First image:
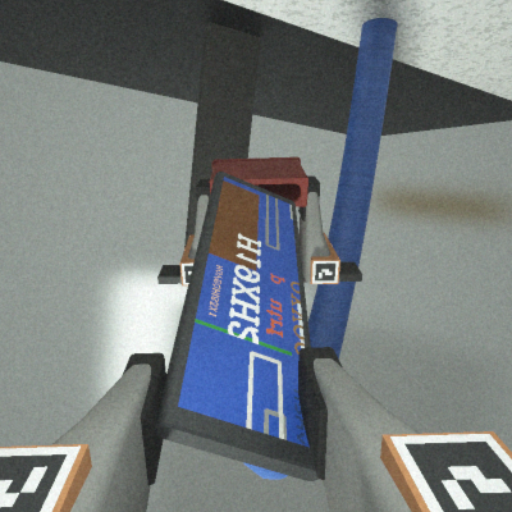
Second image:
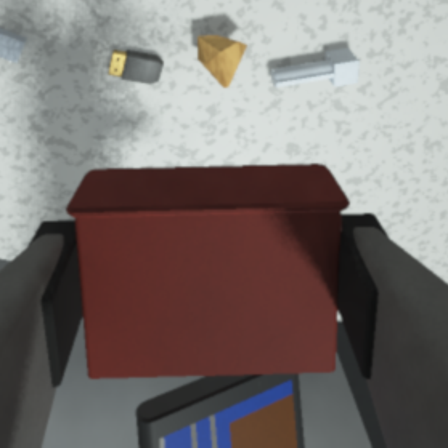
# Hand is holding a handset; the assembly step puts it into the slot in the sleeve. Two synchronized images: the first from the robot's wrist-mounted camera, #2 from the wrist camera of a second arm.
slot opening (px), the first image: (258, 193)
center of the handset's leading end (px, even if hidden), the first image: (255, 191)
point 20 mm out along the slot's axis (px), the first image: (260, 206)
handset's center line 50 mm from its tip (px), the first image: (251, 253)
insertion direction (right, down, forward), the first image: [0.04, -0.41, 0.91]
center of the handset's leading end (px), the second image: (221, 378)
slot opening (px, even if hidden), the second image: (211, 346)
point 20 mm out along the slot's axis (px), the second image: (212, 416)
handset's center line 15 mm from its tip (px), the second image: (226, 436)
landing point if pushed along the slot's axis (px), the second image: (220, 326)
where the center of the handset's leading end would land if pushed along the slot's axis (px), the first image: (254, 182)

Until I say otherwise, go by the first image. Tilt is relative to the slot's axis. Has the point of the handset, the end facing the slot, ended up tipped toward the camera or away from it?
Toward the camera

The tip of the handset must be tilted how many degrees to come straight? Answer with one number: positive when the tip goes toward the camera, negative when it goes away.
-11°

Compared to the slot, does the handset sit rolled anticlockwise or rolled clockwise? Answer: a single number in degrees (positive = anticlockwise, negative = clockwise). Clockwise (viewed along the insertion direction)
-26

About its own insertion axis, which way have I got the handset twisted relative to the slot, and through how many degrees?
Clockwise, through 26 degrees.

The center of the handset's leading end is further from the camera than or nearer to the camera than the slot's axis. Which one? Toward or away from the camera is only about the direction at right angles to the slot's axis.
nearer

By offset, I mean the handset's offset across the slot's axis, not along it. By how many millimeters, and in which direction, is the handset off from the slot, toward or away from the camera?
6.5 mm toward the camera

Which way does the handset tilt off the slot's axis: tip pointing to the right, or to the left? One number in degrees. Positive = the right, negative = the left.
5

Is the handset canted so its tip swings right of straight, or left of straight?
Right

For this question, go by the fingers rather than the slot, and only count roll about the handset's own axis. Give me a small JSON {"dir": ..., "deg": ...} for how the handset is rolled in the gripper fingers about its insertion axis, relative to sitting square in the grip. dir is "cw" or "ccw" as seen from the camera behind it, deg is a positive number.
{"dir": "cw", "deg": 25}

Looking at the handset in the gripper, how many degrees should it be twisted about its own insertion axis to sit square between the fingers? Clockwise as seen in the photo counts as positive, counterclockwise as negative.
-25°

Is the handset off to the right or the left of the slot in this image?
The left

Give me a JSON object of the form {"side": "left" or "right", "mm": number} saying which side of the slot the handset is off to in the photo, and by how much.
{"side": "left", "mm": 1.7}

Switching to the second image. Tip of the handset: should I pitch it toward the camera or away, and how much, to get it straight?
Toward, 12°

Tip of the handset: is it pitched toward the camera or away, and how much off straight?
Away, 12°
